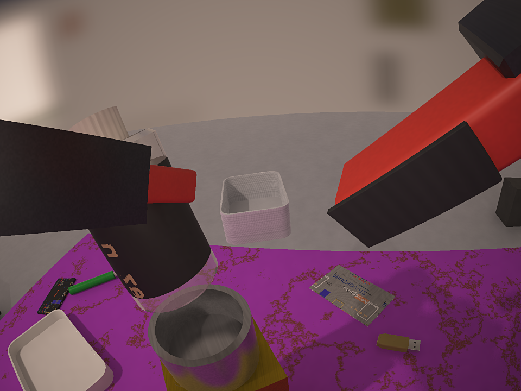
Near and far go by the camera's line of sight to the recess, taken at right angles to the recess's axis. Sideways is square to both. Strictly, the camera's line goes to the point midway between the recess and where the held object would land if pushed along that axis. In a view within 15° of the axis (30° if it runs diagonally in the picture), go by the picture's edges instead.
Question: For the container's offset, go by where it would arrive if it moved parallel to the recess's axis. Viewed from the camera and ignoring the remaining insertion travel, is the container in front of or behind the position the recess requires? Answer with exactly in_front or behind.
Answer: behind
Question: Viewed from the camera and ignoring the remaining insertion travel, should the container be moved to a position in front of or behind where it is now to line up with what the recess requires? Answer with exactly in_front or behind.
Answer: in_front
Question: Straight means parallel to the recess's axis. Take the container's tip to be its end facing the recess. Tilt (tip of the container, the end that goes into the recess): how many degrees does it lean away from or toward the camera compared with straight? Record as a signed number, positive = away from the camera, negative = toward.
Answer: -10.3°
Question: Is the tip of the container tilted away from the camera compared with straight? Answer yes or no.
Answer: no
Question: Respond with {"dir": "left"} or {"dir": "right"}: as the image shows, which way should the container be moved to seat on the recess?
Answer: {"dir": "right"}
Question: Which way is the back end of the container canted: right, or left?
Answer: It's canted left.
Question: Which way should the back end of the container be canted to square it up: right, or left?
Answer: It should be canted right.
